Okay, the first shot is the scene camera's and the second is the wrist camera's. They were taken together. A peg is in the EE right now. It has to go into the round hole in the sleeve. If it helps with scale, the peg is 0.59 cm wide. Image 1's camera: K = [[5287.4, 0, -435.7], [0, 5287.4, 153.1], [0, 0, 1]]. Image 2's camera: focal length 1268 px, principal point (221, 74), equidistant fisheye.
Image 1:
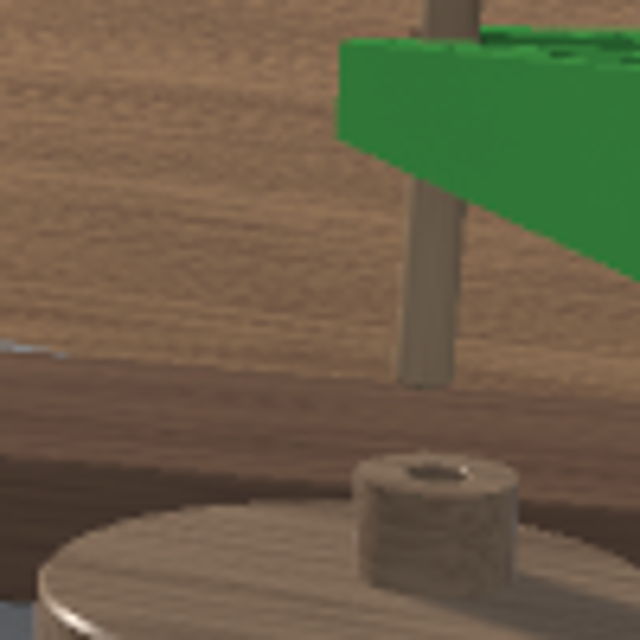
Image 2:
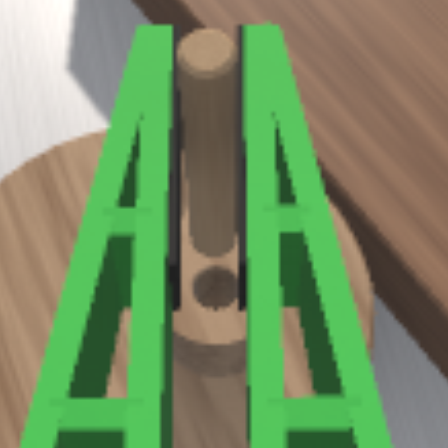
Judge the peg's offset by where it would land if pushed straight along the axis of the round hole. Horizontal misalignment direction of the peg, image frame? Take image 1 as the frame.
left

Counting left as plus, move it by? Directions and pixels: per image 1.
-1.9 mm

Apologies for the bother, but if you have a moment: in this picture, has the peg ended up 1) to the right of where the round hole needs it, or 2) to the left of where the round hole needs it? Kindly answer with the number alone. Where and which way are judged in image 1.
2

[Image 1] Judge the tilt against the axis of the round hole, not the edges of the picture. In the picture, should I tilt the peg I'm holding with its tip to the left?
No

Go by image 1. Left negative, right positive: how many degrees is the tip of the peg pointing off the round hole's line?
-2°

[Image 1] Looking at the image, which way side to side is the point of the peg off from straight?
Left

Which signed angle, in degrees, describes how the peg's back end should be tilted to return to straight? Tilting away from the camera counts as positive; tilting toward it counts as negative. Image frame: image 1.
+2°

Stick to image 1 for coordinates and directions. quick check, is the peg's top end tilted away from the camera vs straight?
no

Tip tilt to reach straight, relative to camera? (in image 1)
2° toward the camera.

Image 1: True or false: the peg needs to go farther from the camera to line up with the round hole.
False

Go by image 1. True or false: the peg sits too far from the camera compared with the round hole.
True
